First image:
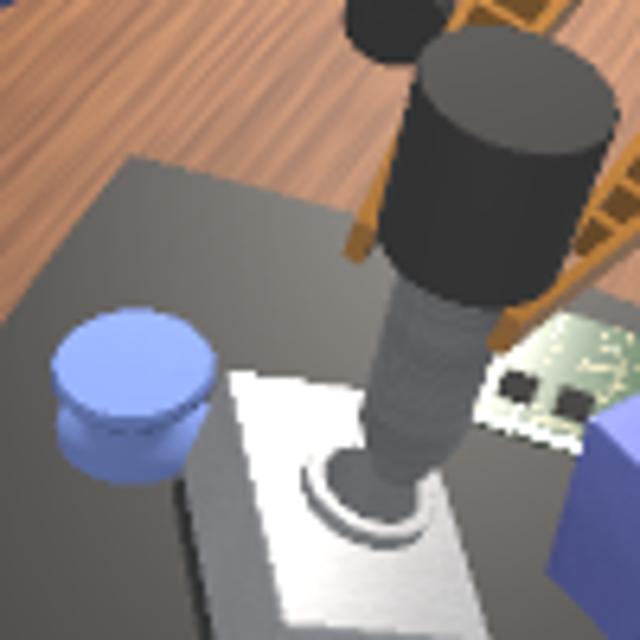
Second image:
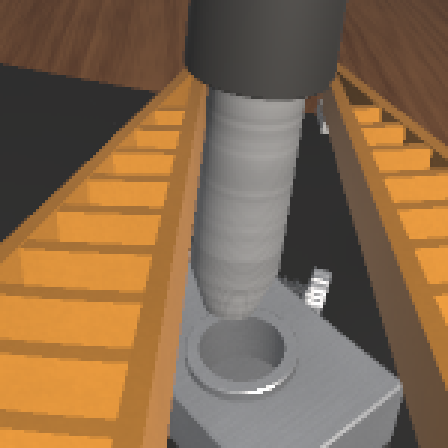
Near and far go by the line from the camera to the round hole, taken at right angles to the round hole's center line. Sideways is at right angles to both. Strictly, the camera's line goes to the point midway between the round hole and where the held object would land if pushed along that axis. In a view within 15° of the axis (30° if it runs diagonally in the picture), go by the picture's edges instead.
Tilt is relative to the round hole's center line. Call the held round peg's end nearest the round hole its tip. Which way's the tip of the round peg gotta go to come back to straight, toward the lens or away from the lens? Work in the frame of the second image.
Away
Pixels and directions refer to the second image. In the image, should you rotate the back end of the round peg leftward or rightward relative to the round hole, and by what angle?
Leftward, 7.1°
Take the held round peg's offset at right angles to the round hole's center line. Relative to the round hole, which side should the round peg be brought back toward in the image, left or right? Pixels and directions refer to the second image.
Right
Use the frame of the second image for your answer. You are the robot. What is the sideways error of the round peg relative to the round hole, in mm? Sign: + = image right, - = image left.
-2.5 mm
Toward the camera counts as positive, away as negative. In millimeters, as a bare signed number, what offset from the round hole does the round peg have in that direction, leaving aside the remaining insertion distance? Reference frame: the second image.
-4.3
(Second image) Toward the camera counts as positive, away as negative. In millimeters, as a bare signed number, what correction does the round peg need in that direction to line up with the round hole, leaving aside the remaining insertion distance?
4.3
